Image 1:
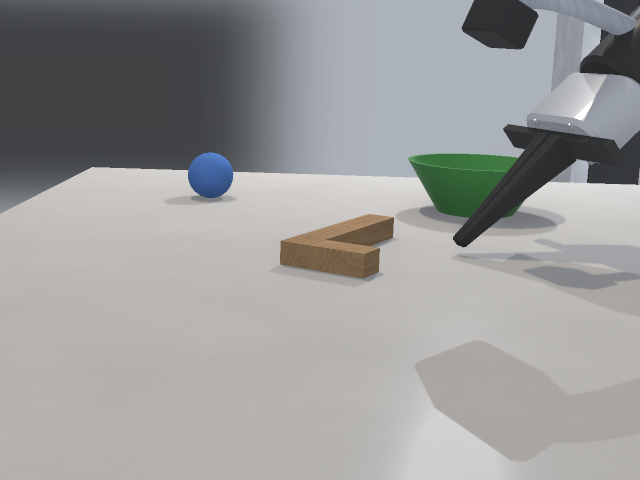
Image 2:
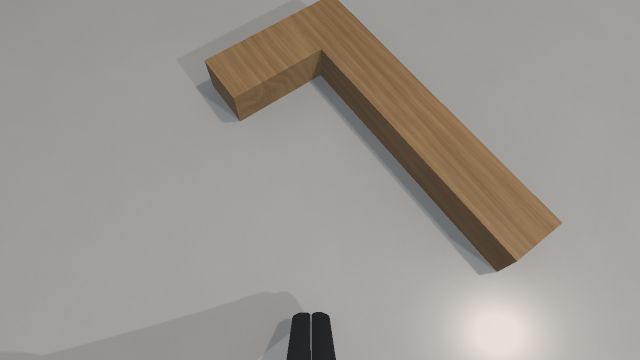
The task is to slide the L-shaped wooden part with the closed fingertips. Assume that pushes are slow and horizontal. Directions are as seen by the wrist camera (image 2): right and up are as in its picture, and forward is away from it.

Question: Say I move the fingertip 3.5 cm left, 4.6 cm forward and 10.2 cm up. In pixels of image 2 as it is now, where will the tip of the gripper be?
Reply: [221, 10]

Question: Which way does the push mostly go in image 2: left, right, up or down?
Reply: up

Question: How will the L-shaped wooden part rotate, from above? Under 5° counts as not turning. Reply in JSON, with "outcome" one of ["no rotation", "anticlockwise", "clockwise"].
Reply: {"outcome": "clockwise"}

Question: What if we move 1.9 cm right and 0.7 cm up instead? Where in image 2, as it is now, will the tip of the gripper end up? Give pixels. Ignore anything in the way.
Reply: [380, 293]
